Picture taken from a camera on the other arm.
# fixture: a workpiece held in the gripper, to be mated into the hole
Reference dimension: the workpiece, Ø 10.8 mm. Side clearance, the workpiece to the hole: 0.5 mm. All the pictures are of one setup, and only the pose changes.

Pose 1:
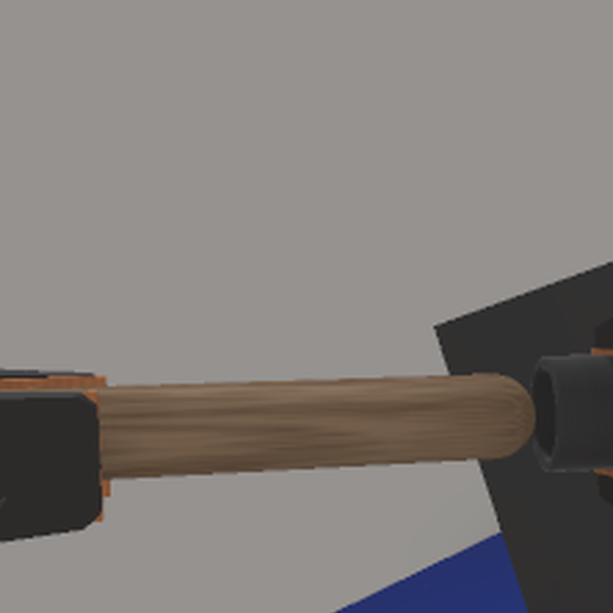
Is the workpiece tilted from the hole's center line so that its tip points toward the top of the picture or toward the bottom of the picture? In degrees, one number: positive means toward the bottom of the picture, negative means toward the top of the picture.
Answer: 0
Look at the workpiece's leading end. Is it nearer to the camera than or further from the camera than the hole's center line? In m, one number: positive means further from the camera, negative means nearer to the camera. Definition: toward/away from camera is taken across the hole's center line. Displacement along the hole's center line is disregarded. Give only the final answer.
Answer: 0.000
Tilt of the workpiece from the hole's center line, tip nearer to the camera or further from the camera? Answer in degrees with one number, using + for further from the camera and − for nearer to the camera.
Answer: 0
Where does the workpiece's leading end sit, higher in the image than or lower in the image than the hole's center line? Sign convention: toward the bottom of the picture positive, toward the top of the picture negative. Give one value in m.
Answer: 0.000
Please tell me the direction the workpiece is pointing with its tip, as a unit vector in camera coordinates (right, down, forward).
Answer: [0.95, -0.03, 0.32]

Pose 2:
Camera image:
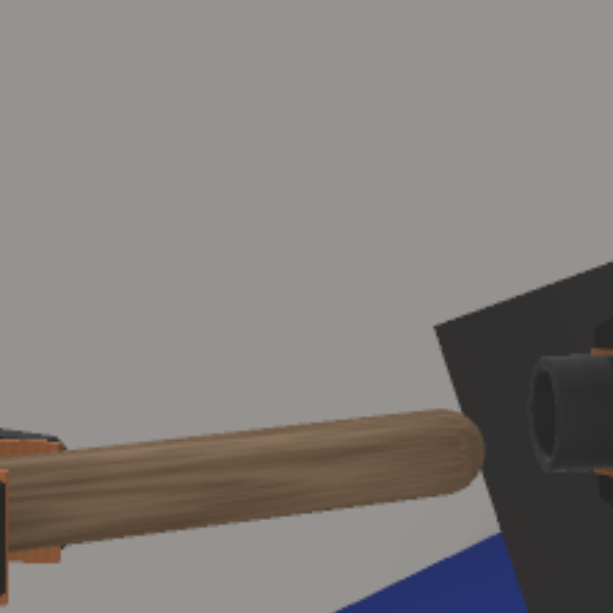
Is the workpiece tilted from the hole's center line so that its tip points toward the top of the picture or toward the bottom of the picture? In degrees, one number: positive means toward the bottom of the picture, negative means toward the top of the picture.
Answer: -4
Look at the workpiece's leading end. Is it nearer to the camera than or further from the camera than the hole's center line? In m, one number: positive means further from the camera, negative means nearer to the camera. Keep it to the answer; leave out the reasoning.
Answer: -0.001
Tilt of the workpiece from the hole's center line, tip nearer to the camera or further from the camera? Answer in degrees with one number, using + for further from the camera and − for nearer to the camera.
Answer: -2
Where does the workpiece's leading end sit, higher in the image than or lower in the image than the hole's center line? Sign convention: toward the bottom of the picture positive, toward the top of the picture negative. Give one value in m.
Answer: +0.004
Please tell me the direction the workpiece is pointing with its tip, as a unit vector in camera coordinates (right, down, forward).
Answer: [0.95, -0.10, 0.29]

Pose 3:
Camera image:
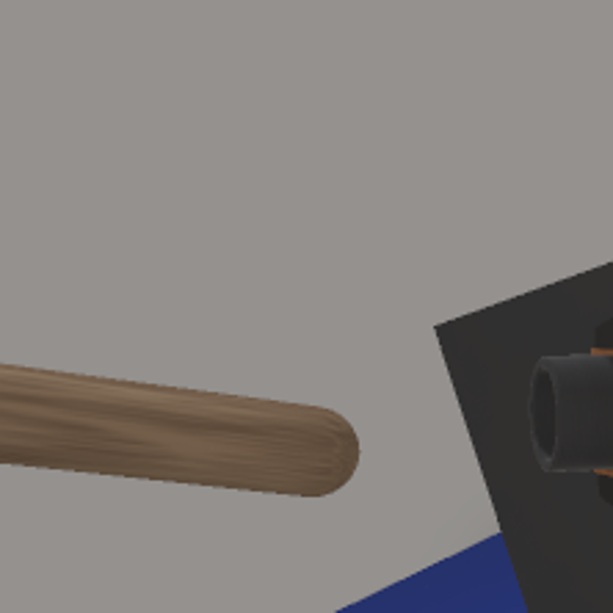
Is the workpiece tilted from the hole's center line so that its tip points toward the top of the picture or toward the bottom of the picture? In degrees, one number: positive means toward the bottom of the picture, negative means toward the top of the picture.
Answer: +10
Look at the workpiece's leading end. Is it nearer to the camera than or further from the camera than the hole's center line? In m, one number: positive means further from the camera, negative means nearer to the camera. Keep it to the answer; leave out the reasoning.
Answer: -0.003
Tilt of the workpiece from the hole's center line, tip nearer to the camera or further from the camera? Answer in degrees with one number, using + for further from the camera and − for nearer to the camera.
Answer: +3
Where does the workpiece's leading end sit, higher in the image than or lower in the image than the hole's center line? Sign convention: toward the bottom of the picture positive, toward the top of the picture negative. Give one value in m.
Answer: +0.004
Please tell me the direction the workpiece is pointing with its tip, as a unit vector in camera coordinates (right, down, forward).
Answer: [0.92, 0.15, 0.35]

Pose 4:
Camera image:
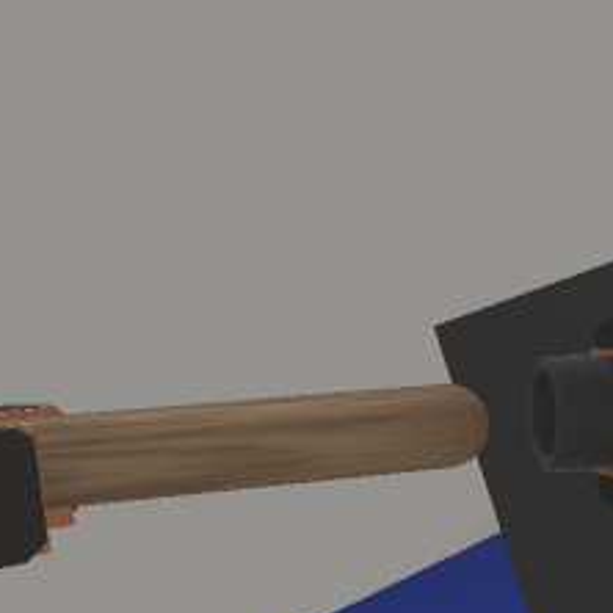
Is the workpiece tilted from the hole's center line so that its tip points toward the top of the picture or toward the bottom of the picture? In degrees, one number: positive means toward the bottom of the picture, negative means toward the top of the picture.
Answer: -3
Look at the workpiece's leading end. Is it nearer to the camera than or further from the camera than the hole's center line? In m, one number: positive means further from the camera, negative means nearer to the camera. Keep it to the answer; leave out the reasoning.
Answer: +0.002
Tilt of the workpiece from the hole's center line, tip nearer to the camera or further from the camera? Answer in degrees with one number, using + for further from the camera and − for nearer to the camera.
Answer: -1
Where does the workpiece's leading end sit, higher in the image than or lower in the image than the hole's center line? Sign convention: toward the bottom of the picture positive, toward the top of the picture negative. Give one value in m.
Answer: +0.001
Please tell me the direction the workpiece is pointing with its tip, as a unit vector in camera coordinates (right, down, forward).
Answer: [0.95, -0.08, 0.31]

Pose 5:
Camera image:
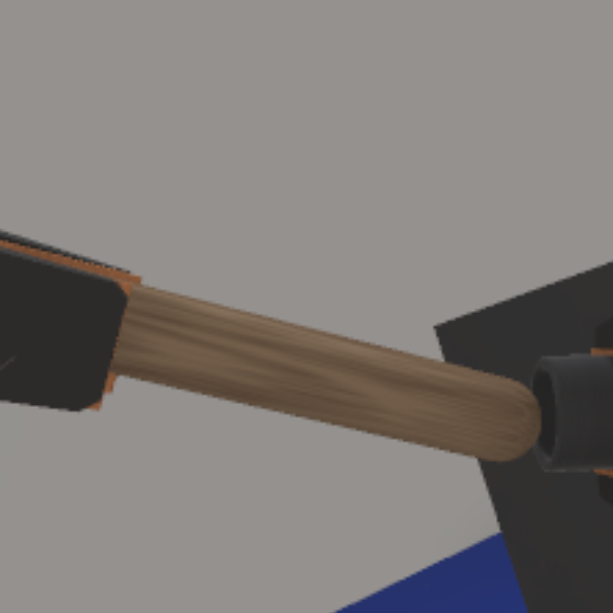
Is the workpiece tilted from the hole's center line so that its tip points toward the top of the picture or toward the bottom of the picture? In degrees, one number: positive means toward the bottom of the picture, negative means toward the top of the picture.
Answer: +16
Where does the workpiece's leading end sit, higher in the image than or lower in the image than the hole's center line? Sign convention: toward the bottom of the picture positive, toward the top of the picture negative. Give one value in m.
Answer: +0.002
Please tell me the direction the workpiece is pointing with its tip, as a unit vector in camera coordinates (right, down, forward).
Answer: [0.92, 0.25, 0.31]

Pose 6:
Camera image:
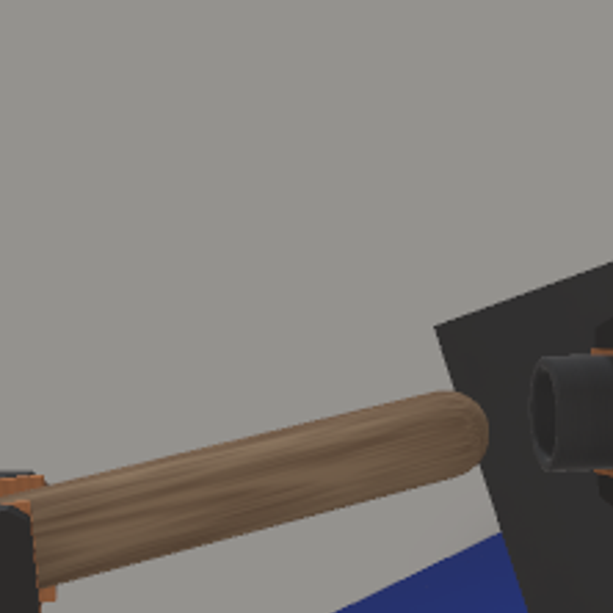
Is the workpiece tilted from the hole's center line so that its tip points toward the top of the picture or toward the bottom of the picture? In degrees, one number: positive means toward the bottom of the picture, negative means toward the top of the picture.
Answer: -12
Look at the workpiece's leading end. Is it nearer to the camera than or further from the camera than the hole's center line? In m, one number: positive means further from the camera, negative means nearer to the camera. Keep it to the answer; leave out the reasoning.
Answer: -0.005
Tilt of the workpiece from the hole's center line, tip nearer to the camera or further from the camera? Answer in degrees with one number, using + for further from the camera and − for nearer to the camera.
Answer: +1
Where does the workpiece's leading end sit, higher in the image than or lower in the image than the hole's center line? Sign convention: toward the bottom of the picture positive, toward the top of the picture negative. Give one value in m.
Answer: +0.001
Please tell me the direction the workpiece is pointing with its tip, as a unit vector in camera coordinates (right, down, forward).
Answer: [0.91, -0.23, 0.35]
